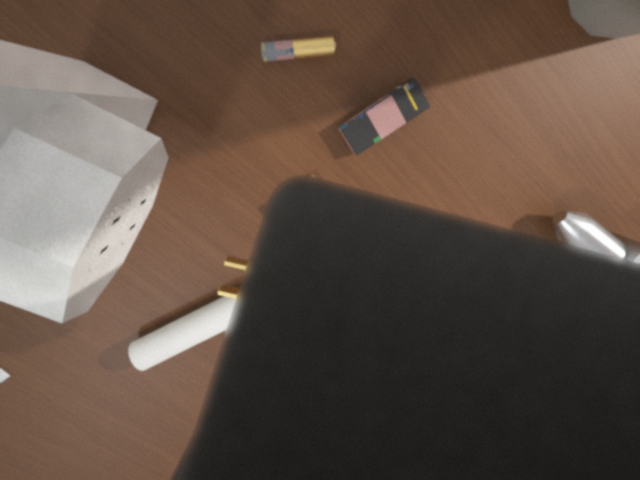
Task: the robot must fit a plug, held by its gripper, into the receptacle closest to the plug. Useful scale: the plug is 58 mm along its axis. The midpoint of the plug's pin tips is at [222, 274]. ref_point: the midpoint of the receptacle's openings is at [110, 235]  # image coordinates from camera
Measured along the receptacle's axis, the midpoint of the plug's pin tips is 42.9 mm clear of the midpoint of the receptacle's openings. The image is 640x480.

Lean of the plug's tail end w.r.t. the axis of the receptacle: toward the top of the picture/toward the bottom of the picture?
up
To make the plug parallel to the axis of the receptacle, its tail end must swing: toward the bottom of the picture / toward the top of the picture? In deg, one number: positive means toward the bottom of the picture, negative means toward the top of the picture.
11
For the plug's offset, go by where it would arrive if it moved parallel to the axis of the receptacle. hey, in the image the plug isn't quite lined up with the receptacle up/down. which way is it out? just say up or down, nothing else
up
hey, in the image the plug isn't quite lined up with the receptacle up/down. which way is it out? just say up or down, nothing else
up
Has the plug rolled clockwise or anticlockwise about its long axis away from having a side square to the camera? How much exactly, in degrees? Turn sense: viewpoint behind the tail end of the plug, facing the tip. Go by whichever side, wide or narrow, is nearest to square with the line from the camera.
25° anticlockwise
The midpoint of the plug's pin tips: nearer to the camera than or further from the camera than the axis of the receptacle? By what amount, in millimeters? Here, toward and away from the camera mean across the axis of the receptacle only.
2.7 mm nearer
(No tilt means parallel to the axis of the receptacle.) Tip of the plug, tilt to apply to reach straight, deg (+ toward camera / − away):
8°
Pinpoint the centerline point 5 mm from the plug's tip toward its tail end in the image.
[234, 277]
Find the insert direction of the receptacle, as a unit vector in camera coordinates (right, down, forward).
[-0.88, -0.43, -0.23]
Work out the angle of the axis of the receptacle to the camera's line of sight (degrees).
78
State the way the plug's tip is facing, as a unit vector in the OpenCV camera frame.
[-0.96, -0.24, -0.13]
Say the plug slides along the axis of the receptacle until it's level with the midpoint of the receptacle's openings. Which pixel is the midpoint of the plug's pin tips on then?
[112, 227]
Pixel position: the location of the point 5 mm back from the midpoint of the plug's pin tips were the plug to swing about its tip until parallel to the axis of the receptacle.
[233, 279]
